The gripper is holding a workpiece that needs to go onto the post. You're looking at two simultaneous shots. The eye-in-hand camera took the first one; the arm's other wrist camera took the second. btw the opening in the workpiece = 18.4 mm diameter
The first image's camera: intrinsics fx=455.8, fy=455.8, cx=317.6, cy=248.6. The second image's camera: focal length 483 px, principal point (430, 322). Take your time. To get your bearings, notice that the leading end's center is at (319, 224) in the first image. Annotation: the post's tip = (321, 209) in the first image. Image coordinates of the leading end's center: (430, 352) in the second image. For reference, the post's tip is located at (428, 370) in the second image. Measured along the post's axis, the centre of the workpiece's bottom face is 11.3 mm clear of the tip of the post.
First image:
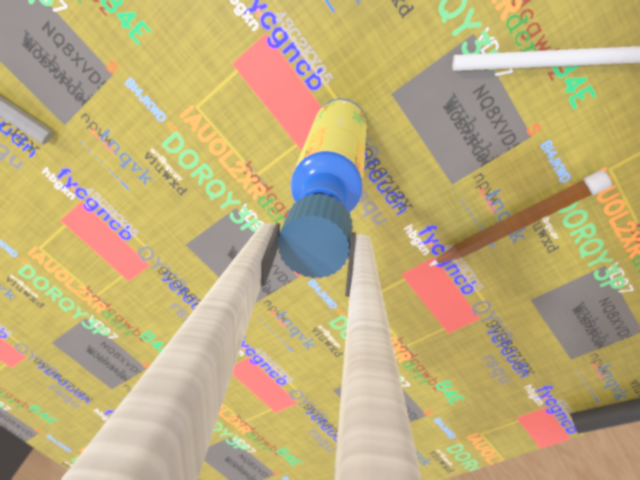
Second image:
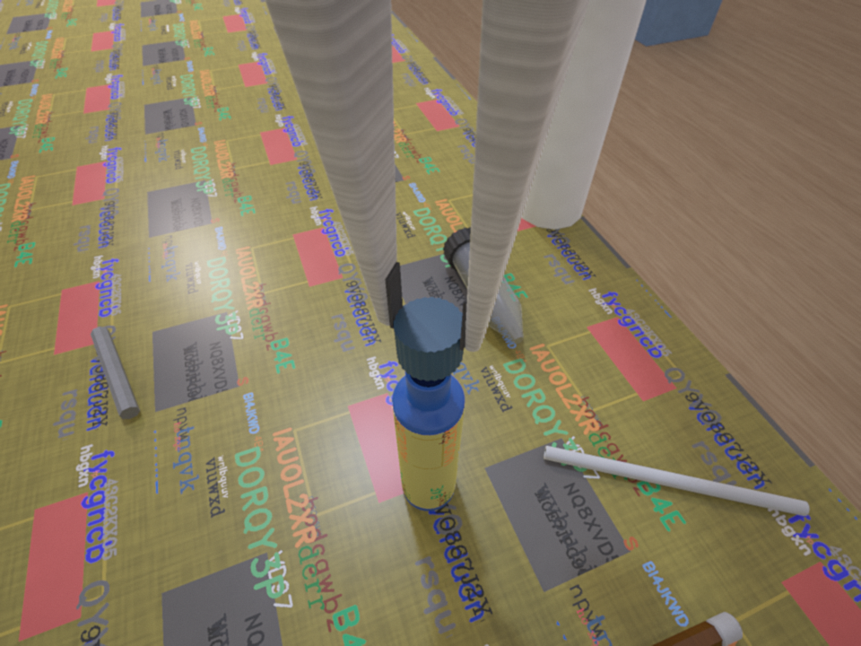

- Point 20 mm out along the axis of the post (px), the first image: (314, 237)
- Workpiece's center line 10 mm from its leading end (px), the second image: (429, 334)
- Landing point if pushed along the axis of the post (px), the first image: (322, 209)
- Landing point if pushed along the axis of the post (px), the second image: (430, 371)
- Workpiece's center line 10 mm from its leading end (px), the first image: (315, 239)
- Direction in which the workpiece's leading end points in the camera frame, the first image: [0.13, -0.51, 0.85]
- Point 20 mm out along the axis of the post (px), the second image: (428, 337)
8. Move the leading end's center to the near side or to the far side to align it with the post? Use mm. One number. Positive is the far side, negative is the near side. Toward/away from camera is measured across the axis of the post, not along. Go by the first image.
0.1
